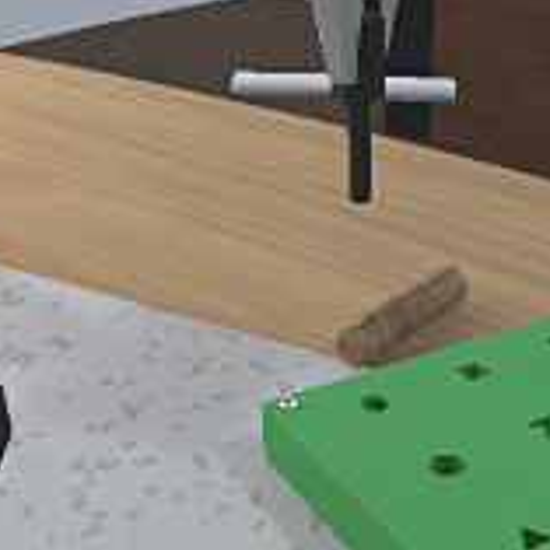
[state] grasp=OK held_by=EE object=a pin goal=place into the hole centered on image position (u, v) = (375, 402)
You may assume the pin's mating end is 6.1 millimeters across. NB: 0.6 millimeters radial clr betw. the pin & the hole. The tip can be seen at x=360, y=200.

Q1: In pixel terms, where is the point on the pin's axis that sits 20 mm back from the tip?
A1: x=359, y=132

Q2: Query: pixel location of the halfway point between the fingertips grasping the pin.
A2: x=358, y=75

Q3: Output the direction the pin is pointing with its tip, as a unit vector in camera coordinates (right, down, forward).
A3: [0.02, 0.82, 0.57]

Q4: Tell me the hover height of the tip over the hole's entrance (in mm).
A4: 44.8

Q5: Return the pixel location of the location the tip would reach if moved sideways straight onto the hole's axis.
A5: x=378, y=247

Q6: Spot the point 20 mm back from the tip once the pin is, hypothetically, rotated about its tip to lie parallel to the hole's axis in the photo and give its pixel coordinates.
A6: x=361, y=130

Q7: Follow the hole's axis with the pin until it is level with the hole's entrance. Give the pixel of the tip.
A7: x=358, y=344

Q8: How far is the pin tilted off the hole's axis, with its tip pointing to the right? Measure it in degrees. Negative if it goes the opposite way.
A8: +2

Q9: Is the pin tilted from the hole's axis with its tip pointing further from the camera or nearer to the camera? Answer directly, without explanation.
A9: further

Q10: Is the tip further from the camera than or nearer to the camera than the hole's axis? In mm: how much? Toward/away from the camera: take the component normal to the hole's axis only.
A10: 32.3 mm further

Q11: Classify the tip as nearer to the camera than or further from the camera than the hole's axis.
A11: further

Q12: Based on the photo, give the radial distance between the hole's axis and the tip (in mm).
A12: 32.7
